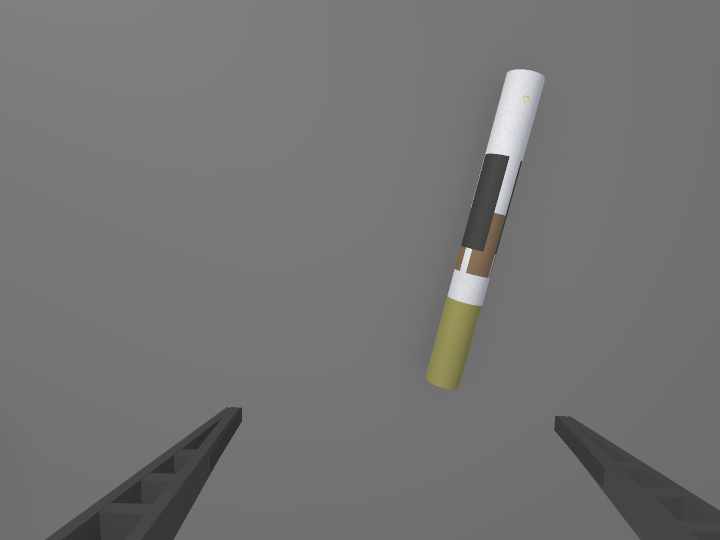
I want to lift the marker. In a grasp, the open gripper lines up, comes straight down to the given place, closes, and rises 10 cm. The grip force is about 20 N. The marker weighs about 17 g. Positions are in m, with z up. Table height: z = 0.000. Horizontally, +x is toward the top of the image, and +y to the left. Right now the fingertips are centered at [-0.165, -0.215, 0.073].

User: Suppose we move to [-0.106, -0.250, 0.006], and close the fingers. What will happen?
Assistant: It's held firmly, and lifts cleanly.

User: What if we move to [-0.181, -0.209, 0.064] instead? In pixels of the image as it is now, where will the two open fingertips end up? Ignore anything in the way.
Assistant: [235, 446] and [524, 454]

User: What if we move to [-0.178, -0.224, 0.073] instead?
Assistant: [270, 452] and [579, 461]

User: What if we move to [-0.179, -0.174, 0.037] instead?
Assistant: [169, 406] and [413, 412]

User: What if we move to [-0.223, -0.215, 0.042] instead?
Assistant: [269, 514] and [514, 522]

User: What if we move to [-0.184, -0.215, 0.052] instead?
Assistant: [259, 437] and [528, 445]

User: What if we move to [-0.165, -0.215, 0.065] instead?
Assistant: [249, 403] and [544, 411]

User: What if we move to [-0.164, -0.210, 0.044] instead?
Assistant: [250, 378] and [509, 385]
